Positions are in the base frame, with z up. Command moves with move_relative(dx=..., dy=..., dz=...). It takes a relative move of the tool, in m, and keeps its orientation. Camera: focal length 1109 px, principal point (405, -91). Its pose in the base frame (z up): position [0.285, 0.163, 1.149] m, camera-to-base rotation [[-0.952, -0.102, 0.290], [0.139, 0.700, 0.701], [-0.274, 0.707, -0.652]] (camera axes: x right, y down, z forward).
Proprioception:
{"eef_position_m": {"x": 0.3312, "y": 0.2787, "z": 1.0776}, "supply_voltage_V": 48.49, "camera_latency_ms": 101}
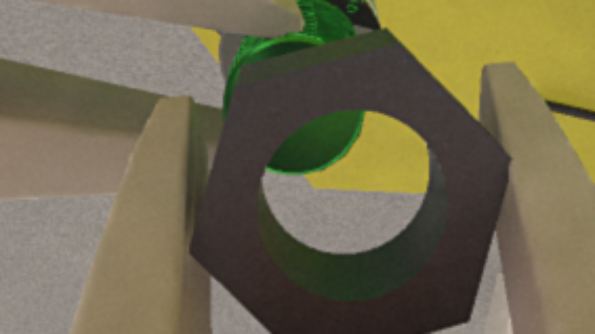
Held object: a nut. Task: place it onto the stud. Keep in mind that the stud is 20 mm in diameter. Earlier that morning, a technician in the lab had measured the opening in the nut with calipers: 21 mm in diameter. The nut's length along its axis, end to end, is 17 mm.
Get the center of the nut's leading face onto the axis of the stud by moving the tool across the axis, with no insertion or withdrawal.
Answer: move_relative(dx=0.0069, dy=-0.0051, dz=-0.0012)
